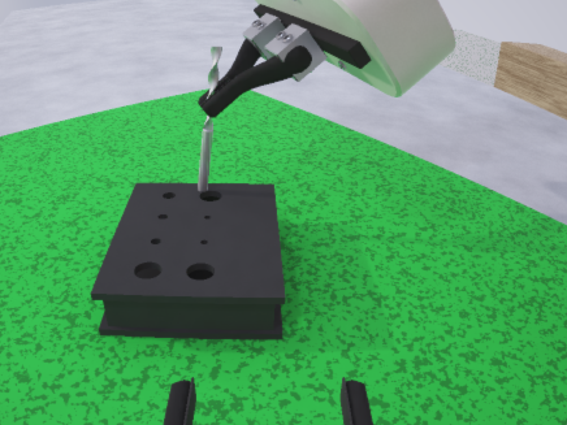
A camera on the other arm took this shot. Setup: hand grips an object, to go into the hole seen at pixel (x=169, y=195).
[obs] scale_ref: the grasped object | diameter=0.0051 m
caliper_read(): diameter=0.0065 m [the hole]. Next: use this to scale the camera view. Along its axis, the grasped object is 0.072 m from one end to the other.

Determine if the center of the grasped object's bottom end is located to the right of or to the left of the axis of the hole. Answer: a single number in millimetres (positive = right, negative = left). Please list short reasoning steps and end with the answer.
Lower end at (202, 190), hole at (169, 195)
Gap along the axis ≈ 0.4 mm
Pushed straight in, it lands at (202, 191)
Its miss has a component of 33.6 px right
Scale that way ≈ 2.02 px/mm
Offset = 33.6 / 2.02 = 16.6 mm
Answer: 16.6
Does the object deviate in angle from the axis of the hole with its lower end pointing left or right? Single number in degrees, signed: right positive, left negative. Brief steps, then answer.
Lower end at (202, 190)
50 mm back along its center line: (211, 92)
If it were straight, that would be at (200, 93)
The difference has a component of 11.9 px right
At about 2.19 px/mm, that's 11.9 / 2.19 = 5.4 mm
Its tail end leans asin(5.4 / 50) = 6° that way, so its lower end points left
Answer: -6
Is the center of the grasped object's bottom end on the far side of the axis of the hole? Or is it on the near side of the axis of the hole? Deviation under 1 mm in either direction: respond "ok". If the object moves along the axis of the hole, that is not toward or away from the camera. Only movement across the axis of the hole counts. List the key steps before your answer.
Lower end at (202, 190), hole at (169, 195)
Gap along the axis ≈ 0.4 mm
Pushed straight in, it lands at (202, 191)
Its miss has a component of 2.6 px to the far side
Scale that way ≈ 0.94 px/mm
Offset = 2.6 / 0.94 = 2.8 mm
Answer: far side
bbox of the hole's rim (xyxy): [162, 192, 175, 198]
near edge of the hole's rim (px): (169, 198)
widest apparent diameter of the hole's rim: 13 px
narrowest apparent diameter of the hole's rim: 6 px
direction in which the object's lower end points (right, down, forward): [-0.14, 0.88, 0.46]
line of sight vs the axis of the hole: 62°
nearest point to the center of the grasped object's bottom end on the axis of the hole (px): (168, 194)
